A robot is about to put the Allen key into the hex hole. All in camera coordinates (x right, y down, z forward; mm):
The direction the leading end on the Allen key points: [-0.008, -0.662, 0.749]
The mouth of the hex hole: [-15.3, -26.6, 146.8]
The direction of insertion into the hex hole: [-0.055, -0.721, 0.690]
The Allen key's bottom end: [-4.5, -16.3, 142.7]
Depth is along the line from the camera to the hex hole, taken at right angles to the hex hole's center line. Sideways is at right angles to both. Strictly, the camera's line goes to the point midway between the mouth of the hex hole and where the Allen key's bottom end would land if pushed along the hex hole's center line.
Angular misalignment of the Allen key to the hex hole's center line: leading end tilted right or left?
right
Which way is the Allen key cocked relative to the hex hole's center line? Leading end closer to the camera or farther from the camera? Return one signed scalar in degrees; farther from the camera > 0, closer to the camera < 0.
+5
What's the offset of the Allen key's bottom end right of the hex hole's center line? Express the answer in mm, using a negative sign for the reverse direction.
+10.4
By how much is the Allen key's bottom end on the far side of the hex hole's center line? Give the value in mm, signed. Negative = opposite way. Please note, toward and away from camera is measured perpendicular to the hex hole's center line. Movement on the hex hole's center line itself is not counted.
+3.8
